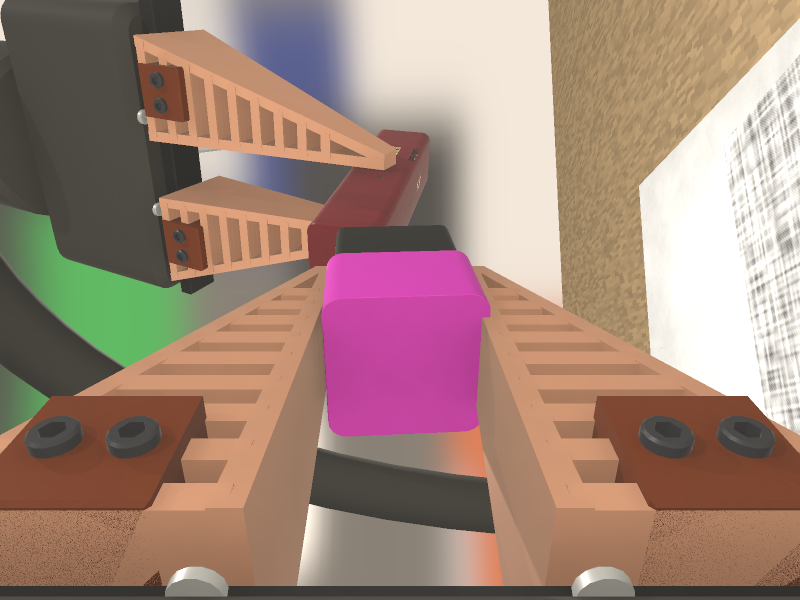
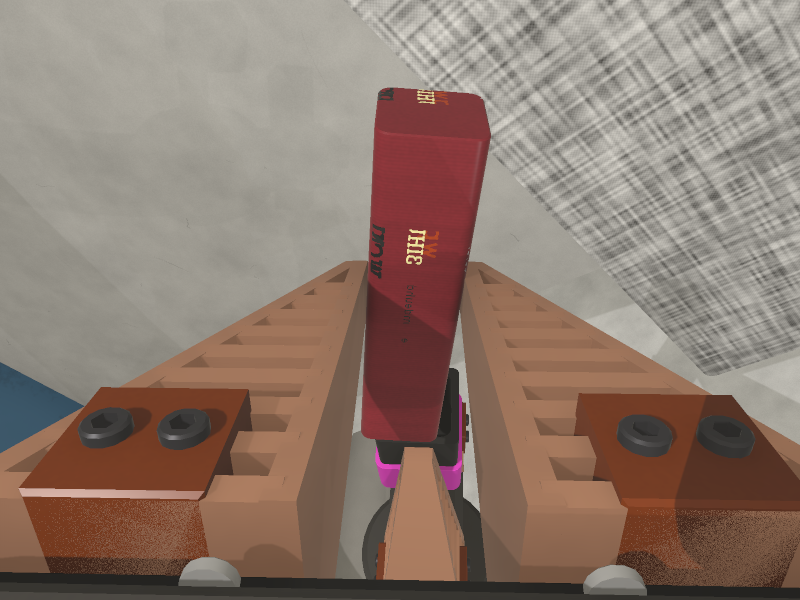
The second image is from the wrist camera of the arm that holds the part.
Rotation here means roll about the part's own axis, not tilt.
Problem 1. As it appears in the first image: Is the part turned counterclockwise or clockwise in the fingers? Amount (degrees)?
0°

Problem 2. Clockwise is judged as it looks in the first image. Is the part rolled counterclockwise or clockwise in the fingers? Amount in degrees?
0°

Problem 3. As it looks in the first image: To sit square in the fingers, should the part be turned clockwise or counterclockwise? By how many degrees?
0°
